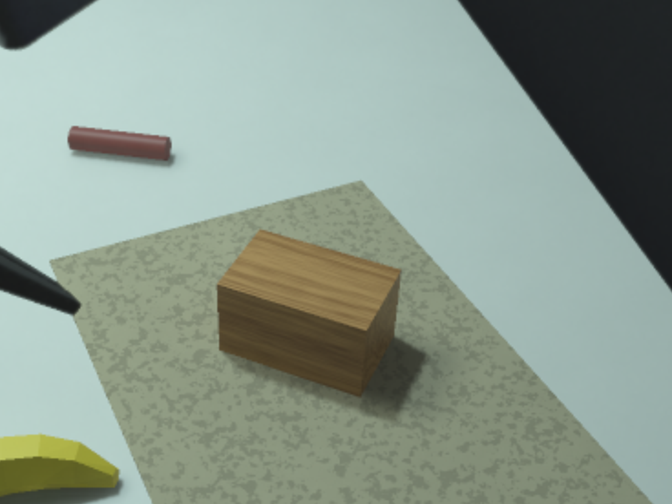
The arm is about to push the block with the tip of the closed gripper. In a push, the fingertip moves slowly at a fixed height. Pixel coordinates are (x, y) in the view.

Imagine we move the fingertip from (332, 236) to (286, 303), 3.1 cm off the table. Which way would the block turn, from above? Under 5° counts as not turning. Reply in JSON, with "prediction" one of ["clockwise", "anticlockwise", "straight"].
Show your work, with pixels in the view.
In the view, it goes mostly down.
The center of mass is at (308, 310). Projected to the push's height, it's at (309, 301).
The push's line passes left of the center of mass.
Pushing down, left of the center of mass, turns it counterclockwise.
Answer: {"prediction": "anticlockwise"}
